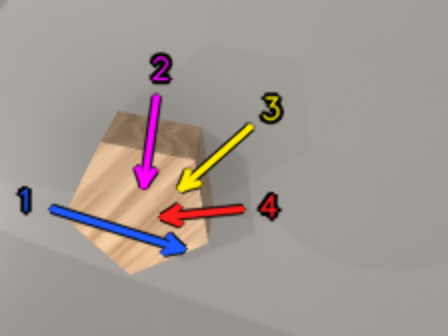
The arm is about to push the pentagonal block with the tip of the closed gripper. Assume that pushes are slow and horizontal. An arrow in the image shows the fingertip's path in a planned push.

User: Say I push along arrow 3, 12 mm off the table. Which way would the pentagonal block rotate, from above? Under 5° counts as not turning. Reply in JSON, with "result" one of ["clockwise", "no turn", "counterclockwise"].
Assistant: {"result": "clockwise"}
